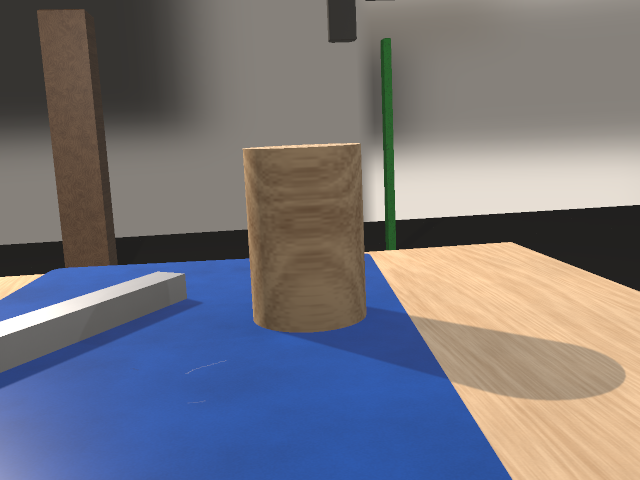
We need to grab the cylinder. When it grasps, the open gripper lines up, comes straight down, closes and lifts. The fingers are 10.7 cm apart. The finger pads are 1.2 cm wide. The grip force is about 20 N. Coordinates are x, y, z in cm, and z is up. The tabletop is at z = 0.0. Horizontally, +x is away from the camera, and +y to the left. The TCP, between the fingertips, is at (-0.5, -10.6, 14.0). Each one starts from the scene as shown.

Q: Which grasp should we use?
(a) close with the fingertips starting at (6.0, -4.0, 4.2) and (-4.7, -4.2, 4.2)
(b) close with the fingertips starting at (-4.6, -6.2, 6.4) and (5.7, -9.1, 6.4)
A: (b)

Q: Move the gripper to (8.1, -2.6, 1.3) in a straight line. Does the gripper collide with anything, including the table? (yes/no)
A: yes

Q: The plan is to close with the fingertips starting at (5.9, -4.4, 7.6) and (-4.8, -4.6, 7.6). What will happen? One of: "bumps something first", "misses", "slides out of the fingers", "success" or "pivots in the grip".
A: slides out of the fingers

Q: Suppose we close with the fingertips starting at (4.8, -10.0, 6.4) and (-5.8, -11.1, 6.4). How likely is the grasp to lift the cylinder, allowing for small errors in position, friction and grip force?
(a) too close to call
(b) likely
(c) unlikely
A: c

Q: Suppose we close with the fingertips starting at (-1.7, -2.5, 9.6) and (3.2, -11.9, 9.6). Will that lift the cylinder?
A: No.

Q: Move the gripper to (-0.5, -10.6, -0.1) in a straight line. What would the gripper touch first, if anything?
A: The cylinder
